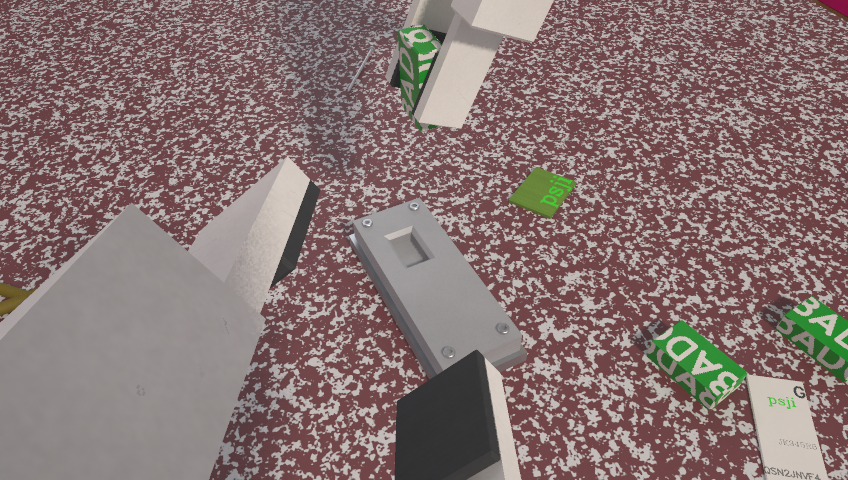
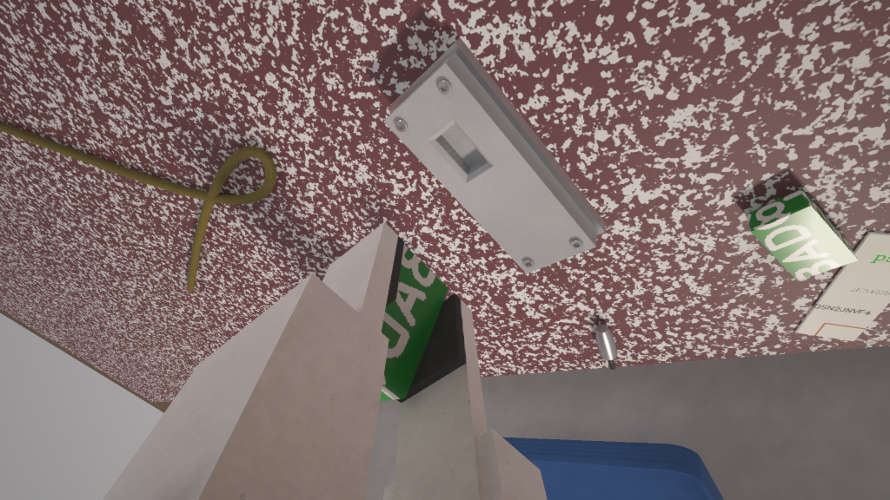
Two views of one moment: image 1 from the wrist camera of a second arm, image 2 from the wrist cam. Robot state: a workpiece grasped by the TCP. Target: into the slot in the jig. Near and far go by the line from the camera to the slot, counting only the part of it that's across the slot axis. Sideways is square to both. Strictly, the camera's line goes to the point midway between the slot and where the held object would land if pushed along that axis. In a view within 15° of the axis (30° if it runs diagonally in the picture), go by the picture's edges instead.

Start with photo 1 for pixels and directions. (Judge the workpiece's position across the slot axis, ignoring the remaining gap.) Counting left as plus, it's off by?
-8.3 mm

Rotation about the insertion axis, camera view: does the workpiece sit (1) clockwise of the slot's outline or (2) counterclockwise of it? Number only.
1

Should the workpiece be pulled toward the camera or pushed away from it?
pulled
